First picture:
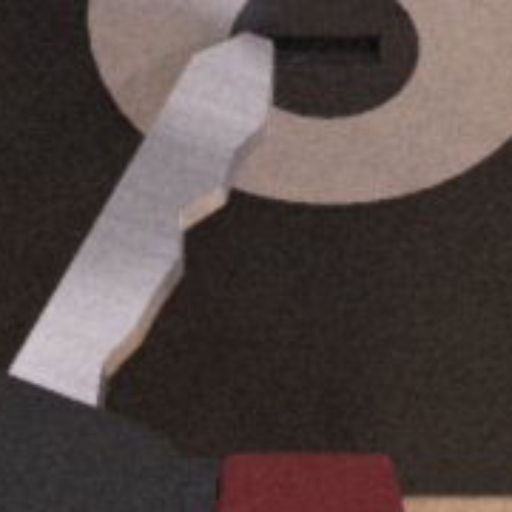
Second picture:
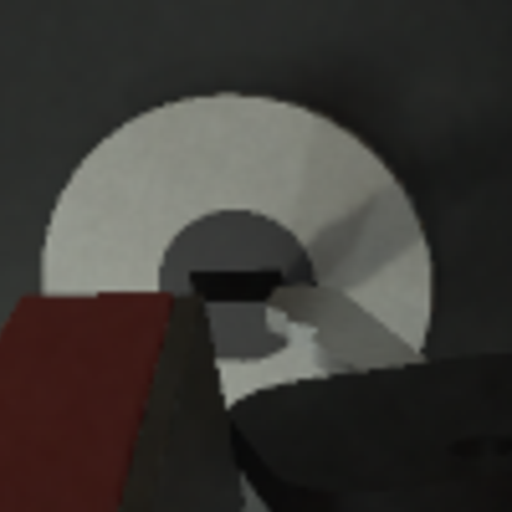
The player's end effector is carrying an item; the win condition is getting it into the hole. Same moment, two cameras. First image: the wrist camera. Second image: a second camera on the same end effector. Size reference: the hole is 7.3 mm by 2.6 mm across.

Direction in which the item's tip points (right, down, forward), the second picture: [-0.40, -0.15, 0.90]

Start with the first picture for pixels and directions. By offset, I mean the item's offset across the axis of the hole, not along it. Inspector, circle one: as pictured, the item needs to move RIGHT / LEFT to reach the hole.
Right

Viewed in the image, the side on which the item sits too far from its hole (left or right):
Left
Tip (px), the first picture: (260, 47)
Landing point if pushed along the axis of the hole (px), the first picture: (260, 40)
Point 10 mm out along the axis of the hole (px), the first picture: (322, 172)
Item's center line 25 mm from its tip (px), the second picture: (376, 375)
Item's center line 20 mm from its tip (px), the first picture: (122, 290)
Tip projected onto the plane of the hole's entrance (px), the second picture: (290, 295)
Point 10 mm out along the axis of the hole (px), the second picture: (211, 322)
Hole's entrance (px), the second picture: (237, 286)

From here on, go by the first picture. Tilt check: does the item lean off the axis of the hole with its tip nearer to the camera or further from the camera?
Nearer

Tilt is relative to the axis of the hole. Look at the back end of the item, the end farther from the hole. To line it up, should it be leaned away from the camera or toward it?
Toward it
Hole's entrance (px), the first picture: (324, 50)
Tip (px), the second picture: (289, 297)
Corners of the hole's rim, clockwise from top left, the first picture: (268, 34), (380, 34), (380, 65), (270, 65)

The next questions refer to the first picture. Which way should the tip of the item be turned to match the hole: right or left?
Left

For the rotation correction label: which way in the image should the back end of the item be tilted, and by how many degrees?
Right, 23°
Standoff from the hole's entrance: 1 mm
